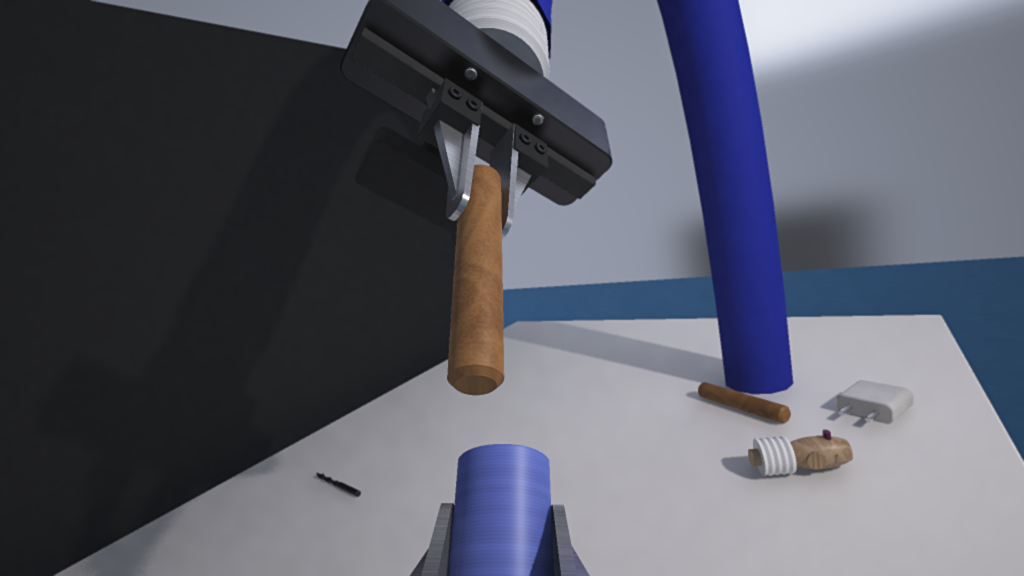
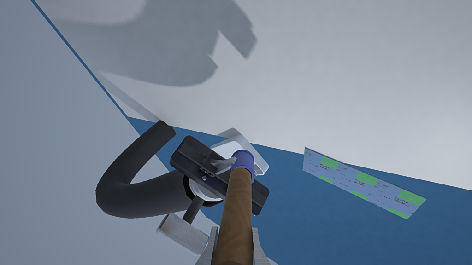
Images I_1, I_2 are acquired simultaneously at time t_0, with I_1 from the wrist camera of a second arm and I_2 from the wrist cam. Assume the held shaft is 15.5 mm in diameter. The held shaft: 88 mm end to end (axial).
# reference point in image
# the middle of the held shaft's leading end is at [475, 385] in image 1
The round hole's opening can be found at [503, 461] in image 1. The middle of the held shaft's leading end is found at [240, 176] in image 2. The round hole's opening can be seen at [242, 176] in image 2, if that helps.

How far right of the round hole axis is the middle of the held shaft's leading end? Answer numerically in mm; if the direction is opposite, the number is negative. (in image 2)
-1.7
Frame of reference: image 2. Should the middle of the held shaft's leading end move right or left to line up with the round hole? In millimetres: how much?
1.7 mm right
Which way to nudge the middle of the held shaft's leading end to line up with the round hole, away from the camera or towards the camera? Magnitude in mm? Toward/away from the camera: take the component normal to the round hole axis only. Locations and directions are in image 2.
11.3 mm away
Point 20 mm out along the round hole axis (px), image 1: [505, 381]
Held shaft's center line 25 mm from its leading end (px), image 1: [477, 310]
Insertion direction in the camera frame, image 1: [-0.01, 0.77, -0.64]
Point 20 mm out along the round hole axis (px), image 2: [242, 188]
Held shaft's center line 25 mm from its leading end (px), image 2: [239, 193]
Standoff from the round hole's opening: 23.2 mm
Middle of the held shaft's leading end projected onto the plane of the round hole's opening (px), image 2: [240, 164]
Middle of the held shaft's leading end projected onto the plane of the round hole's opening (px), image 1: [469, 472]
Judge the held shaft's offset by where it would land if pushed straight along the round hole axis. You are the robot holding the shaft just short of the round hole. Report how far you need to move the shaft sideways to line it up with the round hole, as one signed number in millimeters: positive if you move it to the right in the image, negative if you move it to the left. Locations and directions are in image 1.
+7.7 mm
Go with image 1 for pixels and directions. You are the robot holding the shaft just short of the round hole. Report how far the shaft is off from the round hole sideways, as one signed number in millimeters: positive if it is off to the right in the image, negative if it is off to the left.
-7.7 mm
